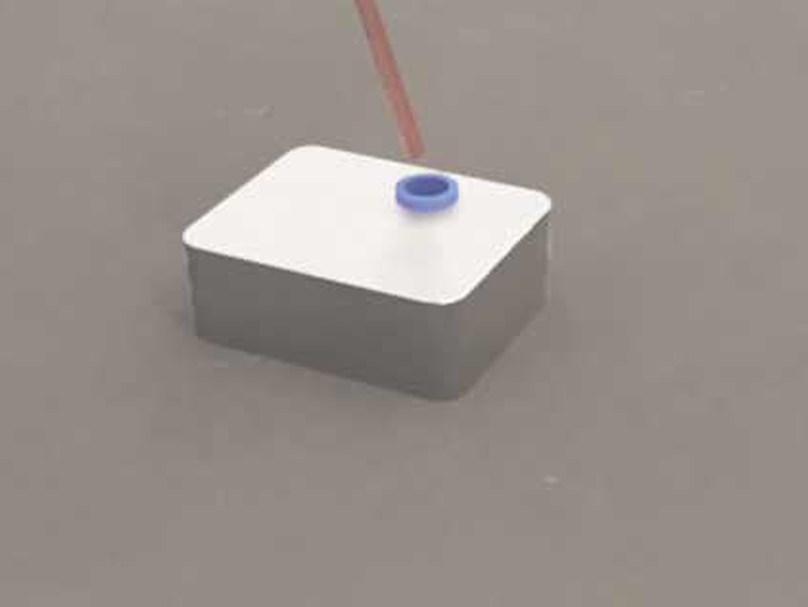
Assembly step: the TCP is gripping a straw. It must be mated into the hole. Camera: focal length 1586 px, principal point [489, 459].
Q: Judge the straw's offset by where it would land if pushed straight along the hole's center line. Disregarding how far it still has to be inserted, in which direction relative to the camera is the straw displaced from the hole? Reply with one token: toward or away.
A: away
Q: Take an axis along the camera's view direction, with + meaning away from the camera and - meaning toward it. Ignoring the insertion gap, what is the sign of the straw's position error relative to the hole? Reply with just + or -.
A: +
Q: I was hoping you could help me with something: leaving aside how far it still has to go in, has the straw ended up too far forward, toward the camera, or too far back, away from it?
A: back
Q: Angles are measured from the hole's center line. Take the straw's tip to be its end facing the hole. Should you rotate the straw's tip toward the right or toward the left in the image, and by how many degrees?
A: Toward the left, 13°
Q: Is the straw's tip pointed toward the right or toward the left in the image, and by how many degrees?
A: Toward the right, 13°
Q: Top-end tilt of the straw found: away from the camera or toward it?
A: The top end is tilted 17° toward the camera.
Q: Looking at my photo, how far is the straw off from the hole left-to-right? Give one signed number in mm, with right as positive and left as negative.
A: -3 mm
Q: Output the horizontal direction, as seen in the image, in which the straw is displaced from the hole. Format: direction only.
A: left
